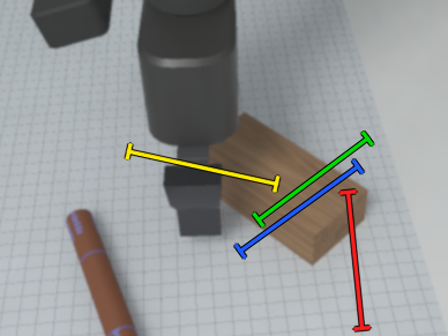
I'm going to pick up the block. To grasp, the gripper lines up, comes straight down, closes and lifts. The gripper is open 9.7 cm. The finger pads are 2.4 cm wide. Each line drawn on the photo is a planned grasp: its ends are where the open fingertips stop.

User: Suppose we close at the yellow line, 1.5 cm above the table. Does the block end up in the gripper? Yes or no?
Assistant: No
